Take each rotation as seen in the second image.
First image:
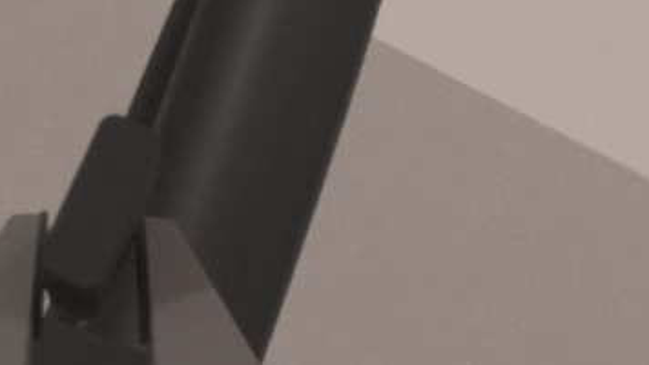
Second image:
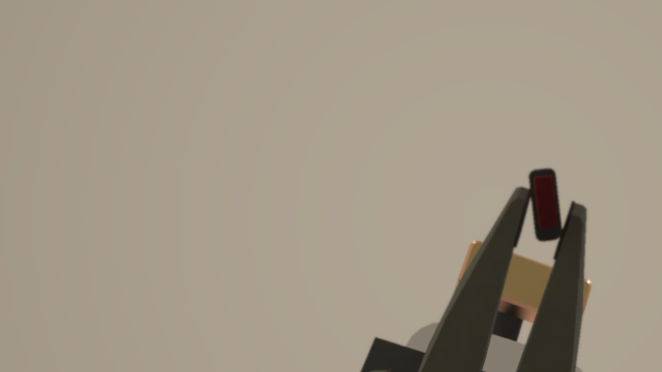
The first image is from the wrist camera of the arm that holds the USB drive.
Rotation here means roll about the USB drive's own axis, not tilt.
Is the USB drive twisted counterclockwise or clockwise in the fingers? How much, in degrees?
counterclockwise, 23 deg
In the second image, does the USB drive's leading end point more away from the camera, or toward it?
toward
